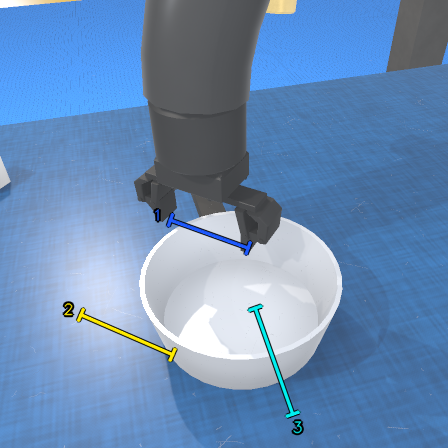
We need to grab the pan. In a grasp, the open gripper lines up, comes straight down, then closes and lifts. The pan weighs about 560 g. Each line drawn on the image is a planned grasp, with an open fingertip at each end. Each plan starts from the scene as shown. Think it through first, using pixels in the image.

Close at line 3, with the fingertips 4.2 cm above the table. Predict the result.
Open fingertips: [255, 308] and [292, 414]
Way in: clear.
The fingers overlap it by 0.9 cm from their tips.
Width at the pads: 0.7 cm
Once gripped, the pads press on it about 10° from head-on.
Weight: about 560 g
Center of mass: [238, 295], 7.8 cm horizontally from the middle of where it's gripped
That's more twist than the pads can resist.
Answer: It swings in the fingers, since they grip too far from its center of mass.

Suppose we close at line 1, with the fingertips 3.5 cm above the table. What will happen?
Open fingertips: [170, 220] and [248, 248]
Way in: clear.
The fingers overlap it by 1.6 cm from their tips.
Width at the pads: 2.5 cm
Once gripped, the pads press on it about 20° from head-on.
Weight: about 560 g
Center of mass: [238, 295], 6.7 cm horizontally from the middle of where it's gripped
That's more twist than the pads can resist.
Answer: It swings in the fingers, since they grip too far from its center of mass.
